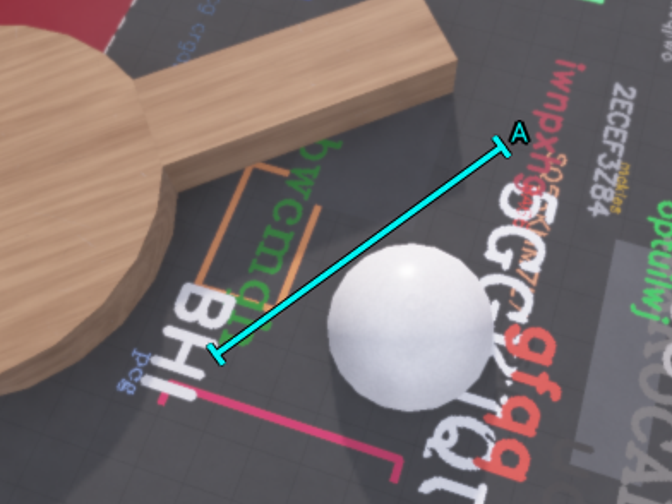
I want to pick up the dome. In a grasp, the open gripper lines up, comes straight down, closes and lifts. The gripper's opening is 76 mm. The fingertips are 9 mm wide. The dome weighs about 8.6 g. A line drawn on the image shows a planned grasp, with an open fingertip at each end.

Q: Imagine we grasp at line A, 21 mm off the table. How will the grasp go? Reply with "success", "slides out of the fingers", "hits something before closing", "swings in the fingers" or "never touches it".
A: never touches it
